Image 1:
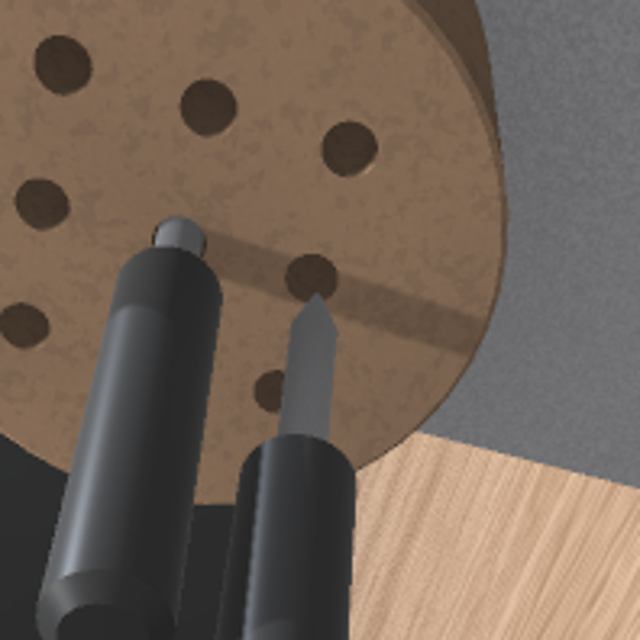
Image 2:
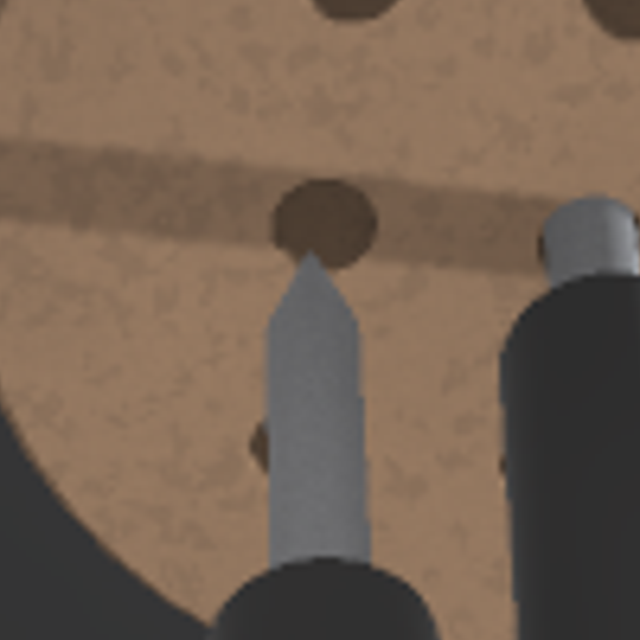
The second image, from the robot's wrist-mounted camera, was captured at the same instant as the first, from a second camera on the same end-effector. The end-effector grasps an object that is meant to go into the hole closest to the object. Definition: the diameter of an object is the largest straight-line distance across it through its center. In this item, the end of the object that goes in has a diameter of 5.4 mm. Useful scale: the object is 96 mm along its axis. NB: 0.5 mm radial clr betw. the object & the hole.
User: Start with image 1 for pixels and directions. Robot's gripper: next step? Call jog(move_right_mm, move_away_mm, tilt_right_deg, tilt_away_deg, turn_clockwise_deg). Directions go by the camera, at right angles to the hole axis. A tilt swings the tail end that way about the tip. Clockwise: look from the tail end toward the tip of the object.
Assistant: jog(-0.8, -0.1, 1, -1, 0)
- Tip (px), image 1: (317, 296)
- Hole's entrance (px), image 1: (311, 278)
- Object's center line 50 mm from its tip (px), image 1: (290, 562)
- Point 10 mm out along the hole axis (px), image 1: (309, 321)
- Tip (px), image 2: (310, 260)
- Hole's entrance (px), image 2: (323, 226)
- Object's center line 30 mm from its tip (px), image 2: (320, 565)
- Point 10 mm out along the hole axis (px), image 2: (323, 319)
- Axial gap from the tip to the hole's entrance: 3.7 mm
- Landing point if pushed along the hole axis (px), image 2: (310, 226)
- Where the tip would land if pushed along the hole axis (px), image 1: (318, 280)

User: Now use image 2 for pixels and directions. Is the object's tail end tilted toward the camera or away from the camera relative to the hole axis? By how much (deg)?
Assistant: Toward, 1°
